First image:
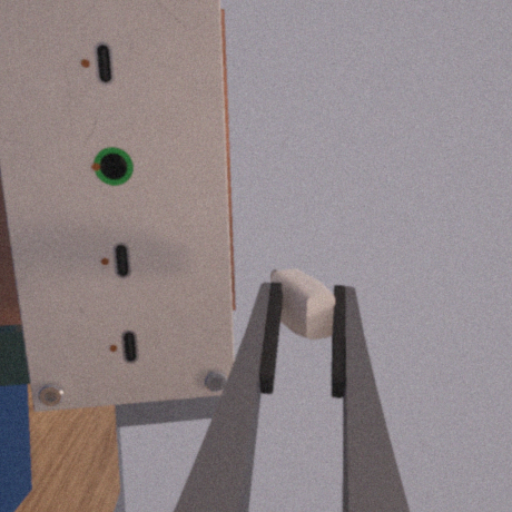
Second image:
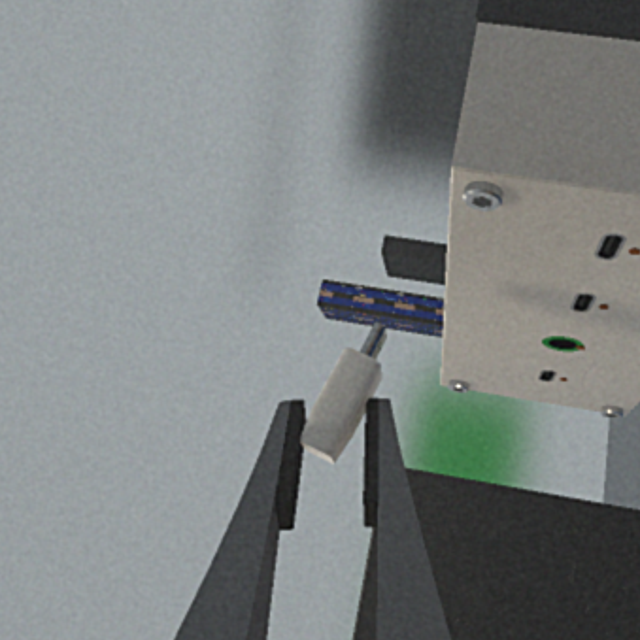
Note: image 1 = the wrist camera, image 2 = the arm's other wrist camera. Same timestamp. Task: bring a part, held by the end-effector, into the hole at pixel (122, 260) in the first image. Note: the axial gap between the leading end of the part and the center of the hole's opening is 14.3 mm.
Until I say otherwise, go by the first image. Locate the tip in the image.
(274, 285)
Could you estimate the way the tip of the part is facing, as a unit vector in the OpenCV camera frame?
[-0.42, -0.19, 0.89]
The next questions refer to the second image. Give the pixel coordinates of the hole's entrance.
(582, 302)
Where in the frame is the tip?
(381, 329)
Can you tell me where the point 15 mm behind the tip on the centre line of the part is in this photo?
(344, 400)
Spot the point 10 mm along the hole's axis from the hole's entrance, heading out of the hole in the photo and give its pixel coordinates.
(579, 349)
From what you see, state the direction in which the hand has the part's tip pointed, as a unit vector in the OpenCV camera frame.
[0.43, -0.80, 0.41]
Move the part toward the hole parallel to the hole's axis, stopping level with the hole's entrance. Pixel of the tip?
(395, 264)
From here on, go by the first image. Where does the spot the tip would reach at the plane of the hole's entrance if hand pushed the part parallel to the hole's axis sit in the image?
(268, 269)
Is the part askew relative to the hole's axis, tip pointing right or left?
left
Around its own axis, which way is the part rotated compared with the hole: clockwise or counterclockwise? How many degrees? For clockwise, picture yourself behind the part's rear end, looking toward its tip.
2° clockwise
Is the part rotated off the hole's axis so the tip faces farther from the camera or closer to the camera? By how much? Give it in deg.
4° farther
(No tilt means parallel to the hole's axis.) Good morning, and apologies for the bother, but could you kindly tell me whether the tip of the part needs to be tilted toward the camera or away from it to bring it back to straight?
Toward
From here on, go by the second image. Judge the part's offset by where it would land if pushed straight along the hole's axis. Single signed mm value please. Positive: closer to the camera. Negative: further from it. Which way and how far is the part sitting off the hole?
5
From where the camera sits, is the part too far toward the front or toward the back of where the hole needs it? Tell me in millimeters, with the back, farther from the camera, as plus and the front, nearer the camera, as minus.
-5 mm
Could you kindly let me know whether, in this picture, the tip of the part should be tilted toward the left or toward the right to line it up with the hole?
The tip should be tilted toward the left.
